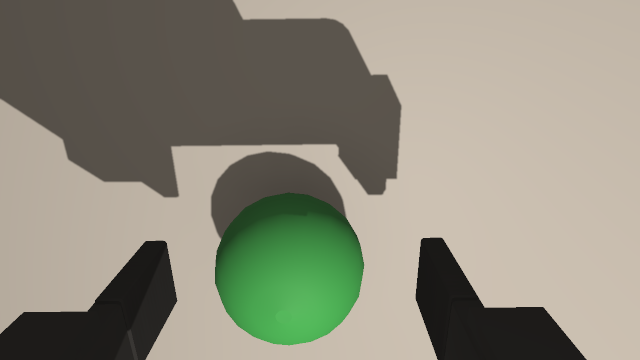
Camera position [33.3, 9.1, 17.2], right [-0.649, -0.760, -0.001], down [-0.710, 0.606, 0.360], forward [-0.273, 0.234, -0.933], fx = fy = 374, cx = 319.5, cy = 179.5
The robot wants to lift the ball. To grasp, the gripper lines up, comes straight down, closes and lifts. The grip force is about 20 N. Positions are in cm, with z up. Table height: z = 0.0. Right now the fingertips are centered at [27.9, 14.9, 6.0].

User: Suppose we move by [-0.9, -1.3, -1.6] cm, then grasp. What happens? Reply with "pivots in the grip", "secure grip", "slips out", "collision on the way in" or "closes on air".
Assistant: collision on the way in

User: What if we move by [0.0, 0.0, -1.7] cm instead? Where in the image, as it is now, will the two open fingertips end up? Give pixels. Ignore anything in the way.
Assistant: [188, 247] and [407, 245]

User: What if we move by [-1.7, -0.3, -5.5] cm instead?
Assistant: [241, 226] and [414, 224]

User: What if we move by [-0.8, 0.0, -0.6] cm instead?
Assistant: [195, 275] and [426, 273]
